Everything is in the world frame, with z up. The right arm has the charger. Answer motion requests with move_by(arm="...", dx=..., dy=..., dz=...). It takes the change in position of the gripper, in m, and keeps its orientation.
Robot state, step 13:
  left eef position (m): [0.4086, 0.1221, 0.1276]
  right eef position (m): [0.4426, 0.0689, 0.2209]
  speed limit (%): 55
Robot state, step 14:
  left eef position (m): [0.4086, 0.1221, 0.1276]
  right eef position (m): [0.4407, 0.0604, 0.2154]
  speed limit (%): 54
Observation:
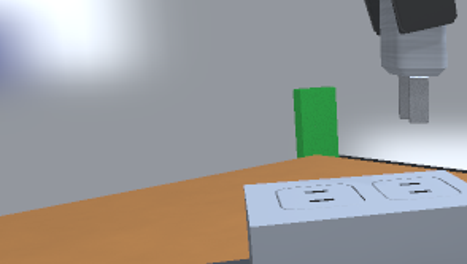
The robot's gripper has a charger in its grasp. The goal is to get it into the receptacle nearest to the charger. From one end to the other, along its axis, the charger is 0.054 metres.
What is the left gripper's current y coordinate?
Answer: 0.1221 m

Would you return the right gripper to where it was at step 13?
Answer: move_by(arm="right", dx=0.0019, dy=0.0085, dz=0.0055)
